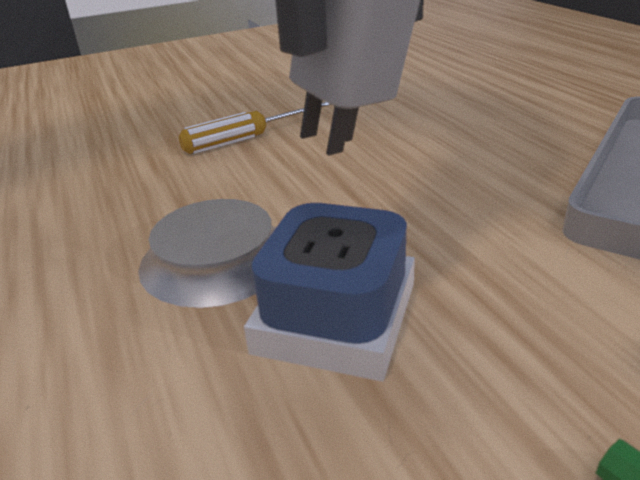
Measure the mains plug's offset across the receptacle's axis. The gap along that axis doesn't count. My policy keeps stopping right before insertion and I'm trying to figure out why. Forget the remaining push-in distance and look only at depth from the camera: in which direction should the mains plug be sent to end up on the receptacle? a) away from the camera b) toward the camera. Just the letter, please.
b
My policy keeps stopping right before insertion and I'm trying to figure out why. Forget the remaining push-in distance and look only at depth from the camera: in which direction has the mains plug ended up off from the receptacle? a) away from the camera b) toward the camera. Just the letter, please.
a
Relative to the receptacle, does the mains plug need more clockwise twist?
No.
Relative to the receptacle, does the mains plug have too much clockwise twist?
Yes.
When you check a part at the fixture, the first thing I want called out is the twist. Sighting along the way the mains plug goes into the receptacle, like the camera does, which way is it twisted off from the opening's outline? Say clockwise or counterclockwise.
clockwise
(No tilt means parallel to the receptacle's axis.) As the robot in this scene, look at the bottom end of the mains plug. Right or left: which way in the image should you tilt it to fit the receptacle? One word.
right
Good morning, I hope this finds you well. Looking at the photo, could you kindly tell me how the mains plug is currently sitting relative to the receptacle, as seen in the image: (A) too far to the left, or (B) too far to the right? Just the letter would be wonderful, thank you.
B
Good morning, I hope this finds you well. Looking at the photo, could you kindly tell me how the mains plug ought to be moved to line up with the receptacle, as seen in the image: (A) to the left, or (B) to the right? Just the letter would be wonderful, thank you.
A
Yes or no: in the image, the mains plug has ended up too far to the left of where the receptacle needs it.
No
